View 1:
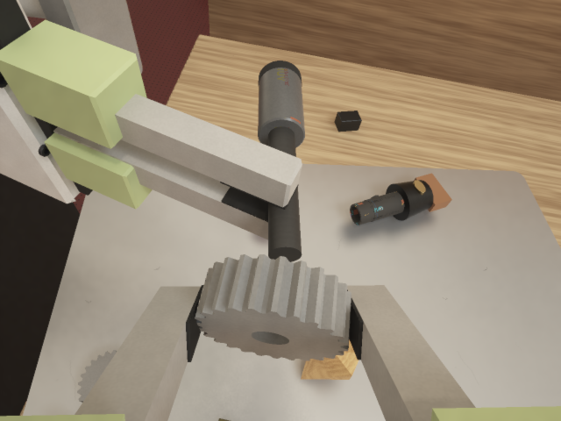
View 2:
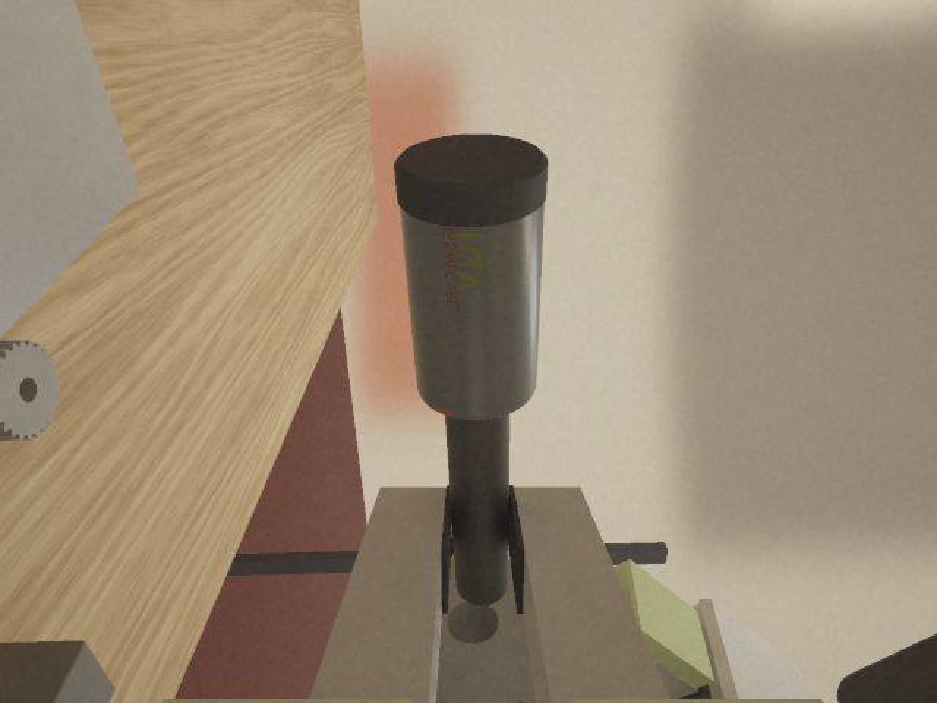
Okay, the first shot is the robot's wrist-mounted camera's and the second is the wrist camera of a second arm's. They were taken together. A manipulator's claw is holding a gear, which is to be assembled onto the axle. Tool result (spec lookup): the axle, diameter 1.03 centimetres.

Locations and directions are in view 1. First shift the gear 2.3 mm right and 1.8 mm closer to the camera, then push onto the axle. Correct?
Not yet. Tilt the gear's rear end 10° right, pivoting on its leading end. Then make that move, and push it straight on.
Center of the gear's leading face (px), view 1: [278, 289]
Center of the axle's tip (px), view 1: [284, 255]
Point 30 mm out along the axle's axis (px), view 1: [287, 357]
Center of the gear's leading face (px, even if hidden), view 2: [472, 621]
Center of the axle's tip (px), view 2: [481, 582]
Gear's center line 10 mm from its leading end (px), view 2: [473, 655]
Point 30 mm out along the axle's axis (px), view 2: [483, 661]
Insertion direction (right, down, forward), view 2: [-0.03, -0.81, -0.59]
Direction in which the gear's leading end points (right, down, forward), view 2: [-0.02, -0.90, -0.44]
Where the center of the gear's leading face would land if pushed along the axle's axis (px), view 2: [471, 591]
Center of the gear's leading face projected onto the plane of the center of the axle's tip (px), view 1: [277, 258]

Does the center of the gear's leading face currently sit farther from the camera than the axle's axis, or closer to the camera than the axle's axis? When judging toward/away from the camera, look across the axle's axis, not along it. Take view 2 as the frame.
Closer

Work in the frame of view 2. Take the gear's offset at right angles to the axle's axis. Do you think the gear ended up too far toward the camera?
Yes
